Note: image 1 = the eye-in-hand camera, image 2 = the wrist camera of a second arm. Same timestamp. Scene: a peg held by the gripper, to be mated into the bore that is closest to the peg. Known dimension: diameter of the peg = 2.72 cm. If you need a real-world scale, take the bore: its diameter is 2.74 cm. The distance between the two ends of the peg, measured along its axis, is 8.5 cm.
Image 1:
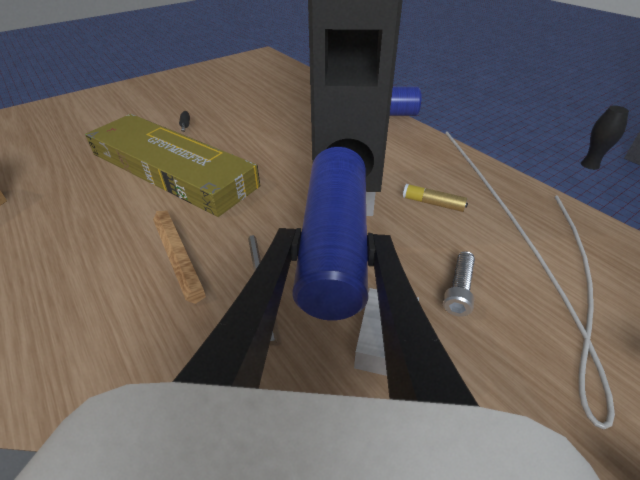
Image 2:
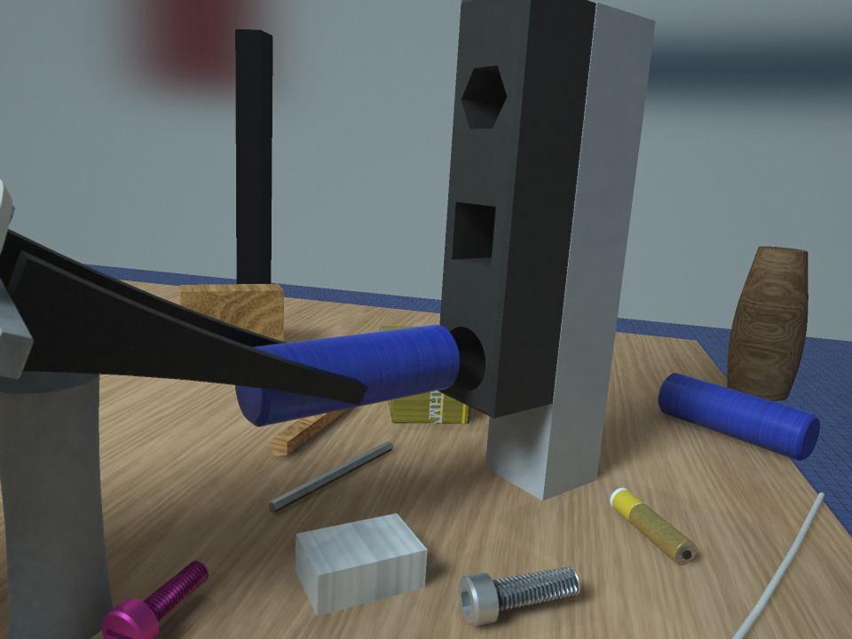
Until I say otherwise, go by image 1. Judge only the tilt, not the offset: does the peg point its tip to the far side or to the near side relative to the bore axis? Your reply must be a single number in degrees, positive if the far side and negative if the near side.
0
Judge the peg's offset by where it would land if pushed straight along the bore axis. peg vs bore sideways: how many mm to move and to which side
4.7 mm, right
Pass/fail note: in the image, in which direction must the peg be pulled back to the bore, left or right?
Right
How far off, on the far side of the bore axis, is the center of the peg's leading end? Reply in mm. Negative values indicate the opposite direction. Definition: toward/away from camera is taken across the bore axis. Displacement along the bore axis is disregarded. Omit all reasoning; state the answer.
-0.8
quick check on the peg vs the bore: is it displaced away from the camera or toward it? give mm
toward the camera, 0.8 mm
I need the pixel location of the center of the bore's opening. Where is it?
(348, 161)
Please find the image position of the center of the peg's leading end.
(338, 168)
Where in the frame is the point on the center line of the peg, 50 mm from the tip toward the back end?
(334, 234)
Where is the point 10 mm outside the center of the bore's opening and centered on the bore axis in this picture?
(347, 172)
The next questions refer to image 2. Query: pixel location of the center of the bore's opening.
(463, 358)
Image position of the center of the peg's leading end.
(442, 356)
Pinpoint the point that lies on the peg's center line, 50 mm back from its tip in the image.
(337, 373)
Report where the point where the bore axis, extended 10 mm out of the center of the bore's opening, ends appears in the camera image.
(445, 362)
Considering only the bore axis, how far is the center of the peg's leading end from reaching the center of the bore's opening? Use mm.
7.9 mm
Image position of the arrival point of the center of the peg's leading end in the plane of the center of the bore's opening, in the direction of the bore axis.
(456, 353)
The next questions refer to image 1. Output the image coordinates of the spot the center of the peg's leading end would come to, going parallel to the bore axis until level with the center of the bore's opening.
(339, 160)
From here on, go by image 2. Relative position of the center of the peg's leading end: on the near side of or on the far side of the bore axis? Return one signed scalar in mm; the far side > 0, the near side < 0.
4.0
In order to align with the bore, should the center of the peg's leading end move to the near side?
yes
